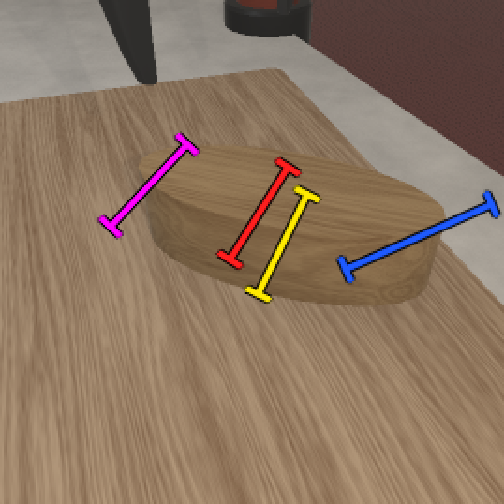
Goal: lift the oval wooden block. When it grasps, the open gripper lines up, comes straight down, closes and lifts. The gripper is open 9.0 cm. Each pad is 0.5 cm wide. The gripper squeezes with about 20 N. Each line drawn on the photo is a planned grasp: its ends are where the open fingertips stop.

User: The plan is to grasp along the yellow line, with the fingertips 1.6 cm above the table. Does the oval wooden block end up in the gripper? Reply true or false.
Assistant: true
